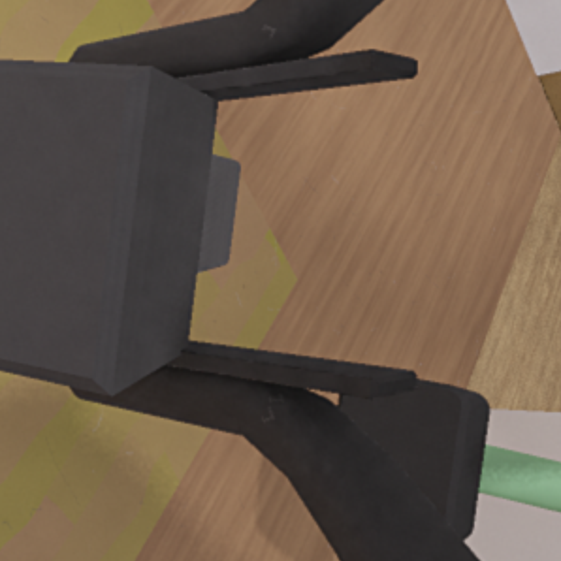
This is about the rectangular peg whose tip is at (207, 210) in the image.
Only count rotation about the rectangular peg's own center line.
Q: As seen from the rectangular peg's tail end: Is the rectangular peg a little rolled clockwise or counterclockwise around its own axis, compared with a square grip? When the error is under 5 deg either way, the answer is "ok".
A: Clockwise
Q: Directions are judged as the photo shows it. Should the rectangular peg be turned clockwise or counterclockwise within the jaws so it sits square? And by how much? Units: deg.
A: Counterclockwise, 6.9 deg
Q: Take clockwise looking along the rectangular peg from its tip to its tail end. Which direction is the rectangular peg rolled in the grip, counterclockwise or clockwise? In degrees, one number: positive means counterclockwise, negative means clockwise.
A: 6.9
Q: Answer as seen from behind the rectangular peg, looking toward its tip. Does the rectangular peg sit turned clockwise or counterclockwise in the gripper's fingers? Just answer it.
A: Clockwise
